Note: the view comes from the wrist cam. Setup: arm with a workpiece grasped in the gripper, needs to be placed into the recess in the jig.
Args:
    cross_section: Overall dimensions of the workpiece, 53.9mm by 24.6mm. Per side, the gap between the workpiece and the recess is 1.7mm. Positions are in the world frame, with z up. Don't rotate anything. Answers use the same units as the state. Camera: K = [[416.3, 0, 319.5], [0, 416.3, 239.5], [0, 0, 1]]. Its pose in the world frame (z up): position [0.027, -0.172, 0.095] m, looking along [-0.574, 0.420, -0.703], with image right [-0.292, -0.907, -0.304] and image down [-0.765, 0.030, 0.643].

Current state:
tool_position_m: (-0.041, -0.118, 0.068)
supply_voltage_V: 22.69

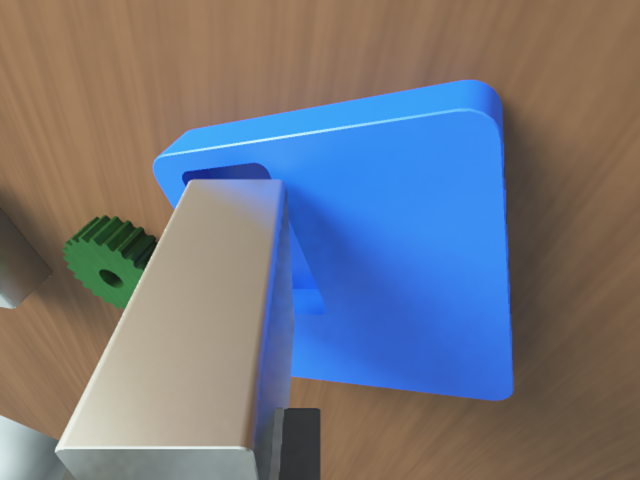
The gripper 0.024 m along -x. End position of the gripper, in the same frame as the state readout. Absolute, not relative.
(-0.065, -0.118, 0.068)

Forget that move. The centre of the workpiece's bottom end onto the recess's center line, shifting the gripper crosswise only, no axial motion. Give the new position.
(-0.042, -0.118, 0.068)
